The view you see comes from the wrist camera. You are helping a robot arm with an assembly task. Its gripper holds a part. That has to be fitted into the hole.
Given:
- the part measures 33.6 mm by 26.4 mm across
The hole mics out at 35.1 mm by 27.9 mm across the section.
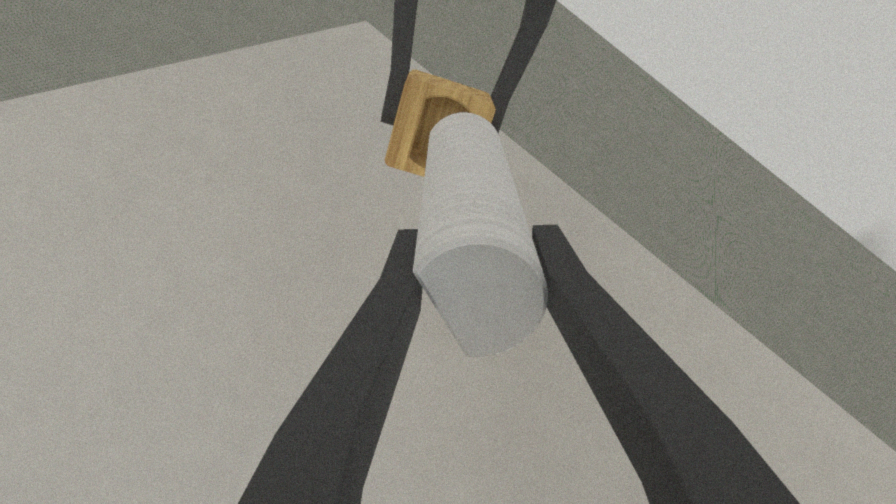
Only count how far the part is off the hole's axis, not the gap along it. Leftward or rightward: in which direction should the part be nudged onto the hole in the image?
Leftward

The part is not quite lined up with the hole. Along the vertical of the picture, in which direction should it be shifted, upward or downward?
Upward

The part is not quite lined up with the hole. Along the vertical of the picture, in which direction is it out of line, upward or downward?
Downward

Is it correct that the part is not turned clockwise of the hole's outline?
Yes
